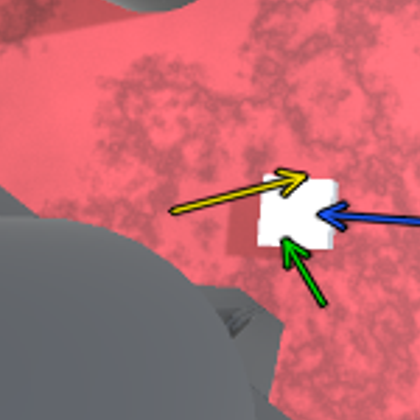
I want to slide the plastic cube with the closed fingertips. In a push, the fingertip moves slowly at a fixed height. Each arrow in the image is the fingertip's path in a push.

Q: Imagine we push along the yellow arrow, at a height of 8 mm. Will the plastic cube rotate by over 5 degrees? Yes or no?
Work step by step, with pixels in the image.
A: The push goes from [173, 211] to [303, 177].
In the image, it goes mostly right.
The center of mass is at [299, 212].
The push's line passes above the center of mass.
Pushing right, above the center of mass, turns it clockwise.
Answer: Yes
